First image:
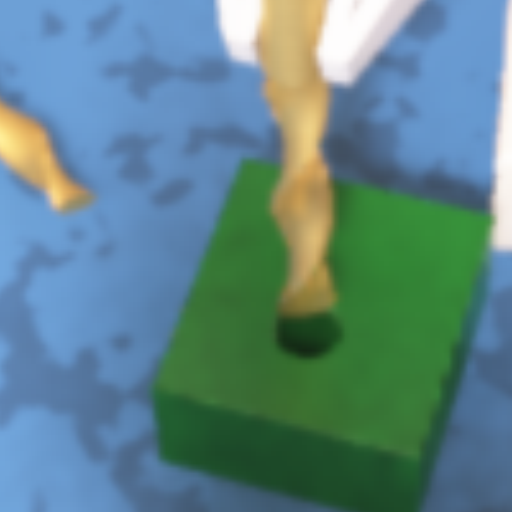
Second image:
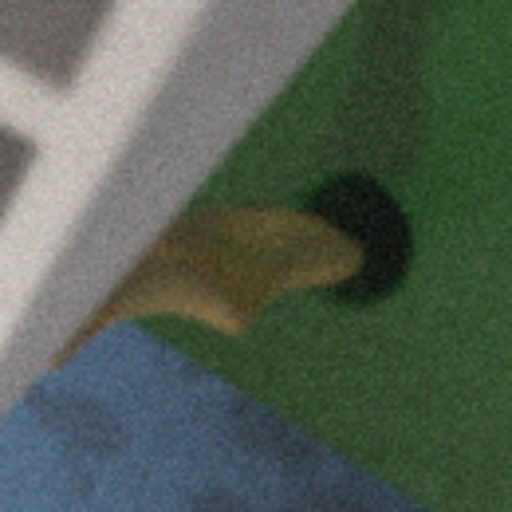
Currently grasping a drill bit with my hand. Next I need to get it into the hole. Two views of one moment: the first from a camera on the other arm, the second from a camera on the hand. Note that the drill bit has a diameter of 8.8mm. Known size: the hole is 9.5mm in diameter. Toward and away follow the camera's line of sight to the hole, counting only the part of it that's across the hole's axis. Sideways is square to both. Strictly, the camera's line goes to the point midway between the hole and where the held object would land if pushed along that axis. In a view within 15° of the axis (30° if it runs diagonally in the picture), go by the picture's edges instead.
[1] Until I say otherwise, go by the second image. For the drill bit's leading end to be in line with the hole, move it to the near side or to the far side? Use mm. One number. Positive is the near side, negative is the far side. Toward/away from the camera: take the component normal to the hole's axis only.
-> 0.1
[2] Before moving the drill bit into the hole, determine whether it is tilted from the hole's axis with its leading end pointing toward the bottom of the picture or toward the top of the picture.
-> down
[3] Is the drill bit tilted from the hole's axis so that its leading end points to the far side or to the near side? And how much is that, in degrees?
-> far side, 4 degrees
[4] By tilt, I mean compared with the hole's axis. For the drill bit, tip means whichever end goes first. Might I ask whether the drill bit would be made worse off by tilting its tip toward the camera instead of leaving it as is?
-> No
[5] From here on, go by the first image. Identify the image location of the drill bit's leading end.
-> (305, 304)
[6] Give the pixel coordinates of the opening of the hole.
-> (307, 328)
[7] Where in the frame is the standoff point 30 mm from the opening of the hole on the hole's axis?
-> (306, 210)
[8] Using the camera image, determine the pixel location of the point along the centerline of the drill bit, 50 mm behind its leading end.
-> (294, 47)
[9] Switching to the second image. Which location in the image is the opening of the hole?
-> (350, 239)
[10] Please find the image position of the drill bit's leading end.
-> (308, 257)
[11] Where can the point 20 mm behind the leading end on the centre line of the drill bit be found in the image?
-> (166, 279)
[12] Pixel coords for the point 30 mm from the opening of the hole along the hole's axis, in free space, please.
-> (140, 338)
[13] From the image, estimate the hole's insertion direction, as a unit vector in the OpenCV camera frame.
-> [0.57, -0.25, 0.78]
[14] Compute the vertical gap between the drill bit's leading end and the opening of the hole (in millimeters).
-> 6.5 mm
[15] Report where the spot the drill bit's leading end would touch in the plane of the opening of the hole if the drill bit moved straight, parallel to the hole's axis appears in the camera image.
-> (348, 238)
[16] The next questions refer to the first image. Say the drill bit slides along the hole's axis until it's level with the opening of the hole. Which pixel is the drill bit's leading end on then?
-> (306, 328)
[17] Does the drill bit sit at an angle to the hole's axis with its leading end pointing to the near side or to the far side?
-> near side
